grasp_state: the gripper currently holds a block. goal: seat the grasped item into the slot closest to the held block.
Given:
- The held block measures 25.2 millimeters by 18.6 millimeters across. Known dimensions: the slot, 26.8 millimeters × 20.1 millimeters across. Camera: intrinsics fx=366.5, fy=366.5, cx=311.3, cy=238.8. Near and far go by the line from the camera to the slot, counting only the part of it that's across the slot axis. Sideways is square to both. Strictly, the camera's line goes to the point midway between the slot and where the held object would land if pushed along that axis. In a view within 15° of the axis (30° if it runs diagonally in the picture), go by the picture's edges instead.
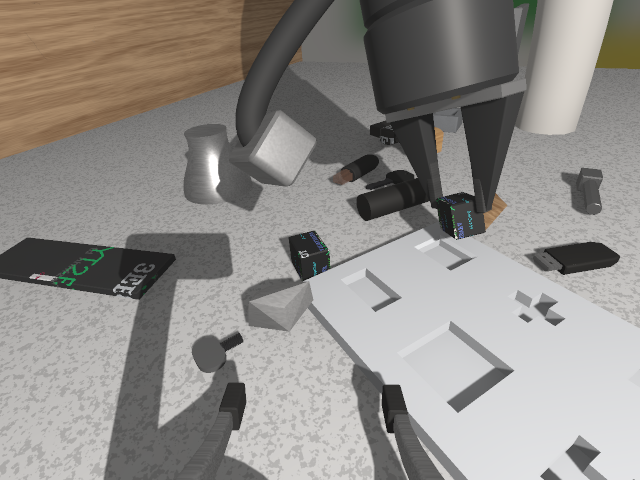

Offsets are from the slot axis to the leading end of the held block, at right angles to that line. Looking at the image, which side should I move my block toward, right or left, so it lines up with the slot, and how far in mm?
Left, 8 mm
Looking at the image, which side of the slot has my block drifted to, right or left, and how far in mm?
Right, 8 mm
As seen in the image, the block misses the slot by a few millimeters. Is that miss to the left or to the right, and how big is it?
To the right, 8 mm
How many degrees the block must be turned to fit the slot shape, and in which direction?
27° counterclockwise
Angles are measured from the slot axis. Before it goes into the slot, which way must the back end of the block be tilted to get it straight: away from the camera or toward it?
The back end must be tilted 12° toward the camera.
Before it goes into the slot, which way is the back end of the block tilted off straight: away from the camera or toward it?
The back end is tilted 12° away from the camera.
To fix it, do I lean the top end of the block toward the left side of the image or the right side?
Right side
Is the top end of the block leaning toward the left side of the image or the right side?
Left side
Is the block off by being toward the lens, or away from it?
Away from the lens, 9 mm.
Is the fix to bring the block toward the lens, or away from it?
Toward the lens, 9 mm.
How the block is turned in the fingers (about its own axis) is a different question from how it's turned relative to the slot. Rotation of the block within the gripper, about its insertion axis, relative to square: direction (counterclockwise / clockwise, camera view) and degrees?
clockwise, 27°
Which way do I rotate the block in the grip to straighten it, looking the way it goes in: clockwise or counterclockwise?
counterclockwise
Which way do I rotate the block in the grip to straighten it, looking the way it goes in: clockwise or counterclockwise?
counterclockwise
